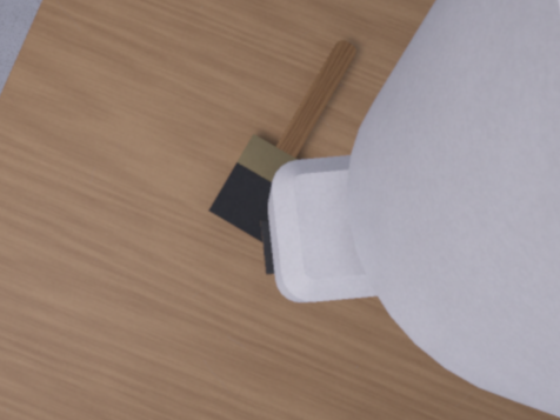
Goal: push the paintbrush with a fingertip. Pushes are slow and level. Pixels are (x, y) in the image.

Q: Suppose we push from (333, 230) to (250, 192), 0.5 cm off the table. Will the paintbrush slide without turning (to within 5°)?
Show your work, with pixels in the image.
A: In the image, it goes mostly left.
The center of mass is at (281, 158).
The push's line passes below the center of mass.
Pushing left, below the center of mass, turns it clockwise.
Answer: No.
